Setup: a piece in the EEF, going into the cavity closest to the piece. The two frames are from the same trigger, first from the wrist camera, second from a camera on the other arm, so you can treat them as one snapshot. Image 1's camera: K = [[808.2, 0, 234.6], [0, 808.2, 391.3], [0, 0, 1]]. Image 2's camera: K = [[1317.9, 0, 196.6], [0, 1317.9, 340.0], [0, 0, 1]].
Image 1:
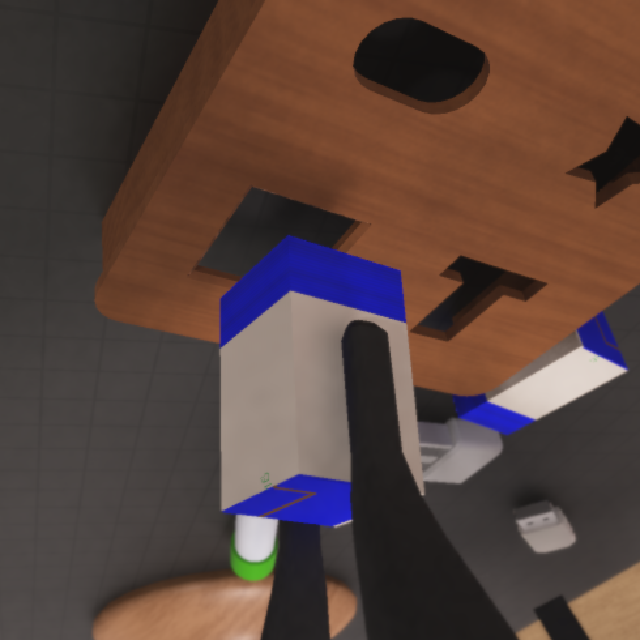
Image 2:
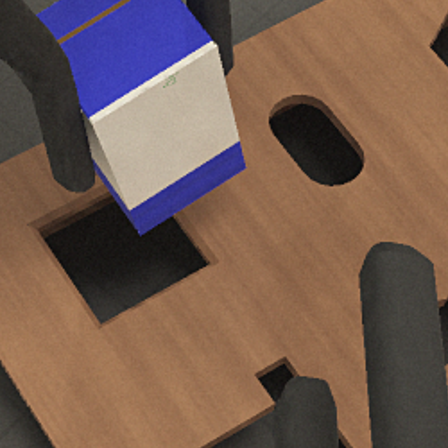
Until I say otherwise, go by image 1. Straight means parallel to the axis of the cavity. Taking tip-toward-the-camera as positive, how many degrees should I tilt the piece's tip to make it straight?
-8 degrees

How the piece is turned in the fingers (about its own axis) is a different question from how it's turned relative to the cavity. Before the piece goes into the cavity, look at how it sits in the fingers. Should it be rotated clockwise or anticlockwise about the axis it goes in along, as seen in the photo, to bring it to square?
It should be rotated anticlockwise.

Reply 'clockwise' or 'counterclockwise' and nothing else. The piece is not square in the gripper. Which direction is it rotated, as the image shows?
clockwise

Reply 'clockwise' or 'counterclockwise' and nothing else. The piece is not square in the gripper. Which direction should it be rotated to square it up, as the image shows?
counterclockwise

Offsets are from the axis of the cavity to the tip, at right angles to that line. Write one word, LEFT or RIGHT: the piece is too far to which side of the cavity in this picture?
RIGHT

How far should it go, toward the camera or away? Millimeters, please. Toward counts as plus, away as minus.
-8 mm

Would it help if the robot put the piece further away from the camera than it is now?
Yes

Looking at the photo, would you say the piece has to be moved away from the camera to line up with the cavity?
Yes

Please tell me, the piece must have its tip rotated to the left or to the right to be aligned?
To the left.

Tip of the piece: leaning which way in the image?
Right
